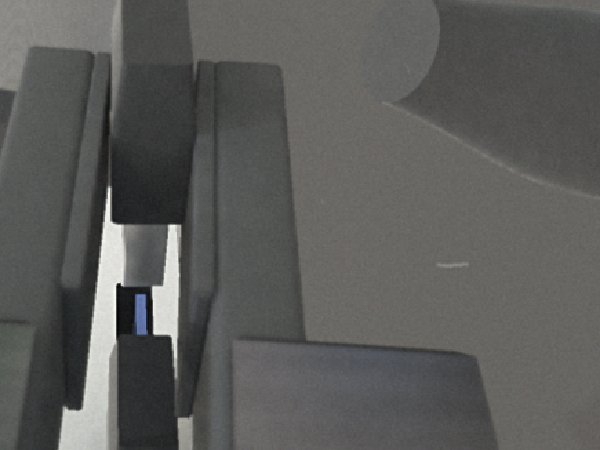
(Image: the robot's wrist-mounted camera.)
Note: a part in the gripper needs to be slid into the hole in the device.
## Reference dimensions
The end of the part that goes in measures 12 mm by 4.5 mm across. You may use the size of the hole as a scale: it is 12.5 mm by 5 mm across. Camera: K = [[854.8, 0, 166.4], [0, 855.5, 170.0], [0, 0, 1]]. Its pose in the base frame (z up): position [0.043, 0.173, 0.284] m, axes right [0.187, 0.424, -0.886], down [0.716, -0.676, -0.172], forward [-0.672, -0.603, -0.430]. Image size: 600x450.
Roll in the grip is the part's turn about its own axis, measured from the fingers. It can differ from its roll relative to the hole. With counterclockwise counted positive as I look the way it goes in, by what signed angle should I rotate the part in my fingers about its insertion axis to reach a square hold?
-5°
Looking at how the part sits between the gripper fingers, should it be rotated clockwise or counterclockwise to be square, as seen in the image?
Clockwise
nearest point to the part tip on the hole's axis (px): (142, 215)
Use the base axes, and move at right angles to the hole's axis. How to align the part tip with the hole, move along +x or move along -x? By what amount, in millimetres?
-x, 4.1 mm
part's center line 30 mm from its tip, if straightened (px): (157, 25)
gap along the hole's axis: 21.4 mm
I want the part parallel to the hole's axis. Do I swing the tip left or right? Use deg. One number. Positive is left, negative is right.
0
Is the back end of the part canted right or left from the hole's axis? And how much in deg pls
0°
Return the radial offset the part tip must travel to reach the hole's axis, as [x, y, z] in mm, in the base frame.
[-4.1, 0.3, -0.8]
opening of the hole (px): (134, 320)
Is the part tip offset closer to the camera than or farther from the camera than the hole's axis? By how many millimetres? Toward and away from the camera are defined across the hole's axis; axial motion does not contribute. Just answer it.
closer, 4.2 mm
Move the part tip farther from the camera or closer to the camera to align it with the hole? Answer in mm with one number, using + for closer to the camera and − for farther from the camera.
-4.2
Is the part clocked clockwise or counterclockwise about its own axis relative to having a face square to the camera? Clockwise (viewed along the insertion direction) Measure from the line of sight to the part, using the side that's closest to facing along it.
counterclockwise
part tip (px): (141, 244)
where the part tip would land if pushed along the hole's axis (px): (133, 348)
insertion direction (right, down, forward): [-0.07, 0.69, 0.72]
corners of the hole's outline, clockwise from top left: (115, 282), (152, 282), (155, 362), (116, 362)
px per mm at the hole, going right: 7.5
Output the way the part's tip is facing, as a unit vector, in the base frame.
[0.00, -0.93, -0.37]
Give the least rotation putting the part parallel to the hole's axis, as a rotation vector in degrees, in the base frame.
[0, 0, 0]
